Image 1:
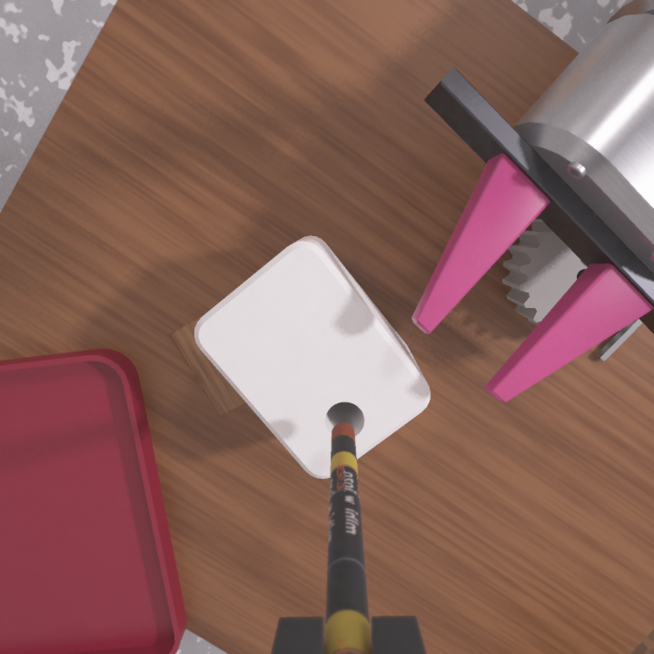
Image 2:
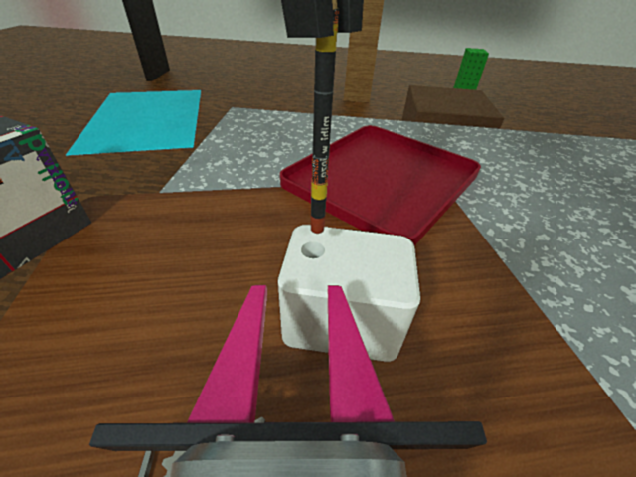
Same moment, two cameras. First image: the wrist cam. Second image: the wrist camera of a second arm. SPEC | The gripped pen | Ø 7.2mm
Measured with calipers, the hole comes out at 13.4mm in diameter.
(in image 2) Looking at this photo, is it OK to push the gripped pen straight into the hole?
Yes. It's lined up and straight, so slide it straight in.
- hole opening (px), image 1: x=344, y=420
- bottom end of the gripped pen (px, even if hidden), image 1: x=343, y=432
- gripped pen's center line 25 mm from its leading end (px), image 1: x=343, y=468
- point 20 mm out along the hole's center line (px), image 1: x=345, y=444
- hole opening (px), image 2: x=312, y=250
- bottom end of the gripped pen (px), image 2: x=317, y=230
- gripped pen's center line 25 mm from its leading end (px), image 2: x=319, y=190
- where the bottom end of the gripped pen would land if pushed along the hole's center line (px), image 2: x=316, y=251
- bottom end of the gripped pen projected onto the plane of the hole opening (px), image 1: x=342, y=415
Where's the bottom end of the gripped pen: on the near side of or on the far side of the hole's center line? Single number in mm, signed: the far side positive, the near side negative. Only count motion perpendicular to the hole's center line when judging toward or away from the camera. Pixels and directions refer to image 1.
-2
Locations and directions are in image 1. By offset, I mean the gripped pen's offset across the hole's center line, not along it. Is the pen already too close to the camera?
Yes
